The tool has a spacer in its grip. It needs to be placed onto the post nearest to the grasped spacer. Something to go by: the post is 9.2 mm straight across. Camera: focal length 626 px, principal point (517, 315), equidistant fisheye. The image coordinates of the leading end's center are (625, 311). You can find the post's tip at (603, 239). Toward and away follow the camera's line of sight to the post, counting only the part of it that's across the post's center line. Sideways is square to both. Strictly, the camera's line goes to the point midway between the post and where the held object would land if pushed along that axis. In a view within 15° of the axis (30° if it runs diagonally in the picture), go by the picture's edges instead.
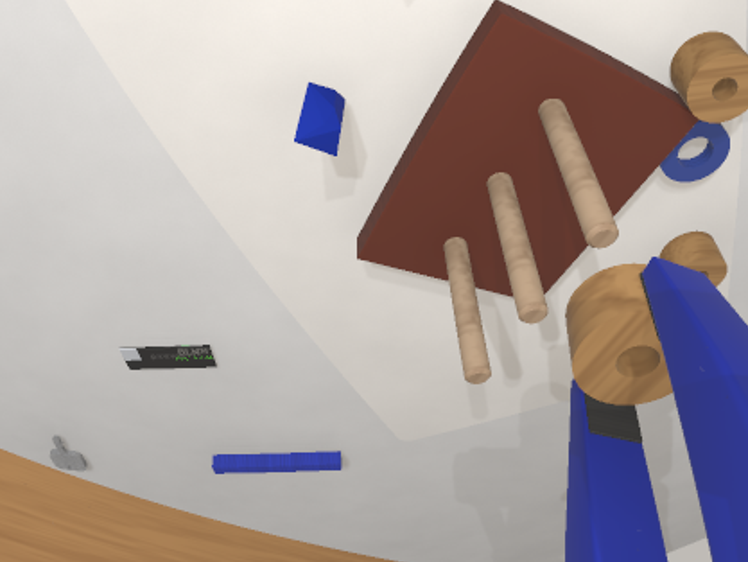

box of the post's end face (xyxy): [591, 230, 615, 248]
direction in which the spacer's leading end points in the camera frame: [-0.04, -0.66, 0.75]
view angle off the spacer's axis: 43 degrees
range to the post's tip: 16.8 cm
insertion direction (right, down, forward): [-0.19, -0.78, 0.60]
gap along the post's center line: 25 mm
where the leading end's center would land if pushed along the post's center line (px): (598, 239)
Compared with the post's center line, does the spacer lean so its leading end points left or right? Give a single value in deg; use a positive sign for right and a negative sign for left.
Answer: 4
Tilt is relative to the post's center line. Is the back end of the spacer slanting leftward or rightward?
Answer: It slants leftward.
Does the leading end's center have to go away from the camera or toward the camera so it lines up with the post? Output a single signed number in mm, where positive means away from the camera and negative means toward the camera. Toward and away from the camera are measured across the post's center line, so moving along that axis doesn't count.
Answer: 1
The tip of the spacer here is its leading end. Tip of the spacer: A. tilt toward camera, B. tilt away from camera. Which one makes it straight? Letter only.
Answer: A
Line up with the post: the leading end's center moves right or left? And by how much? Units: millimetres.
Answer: right, 1 mm
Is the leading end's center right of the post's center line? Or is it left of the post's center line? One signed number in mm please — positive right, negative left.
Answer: -1
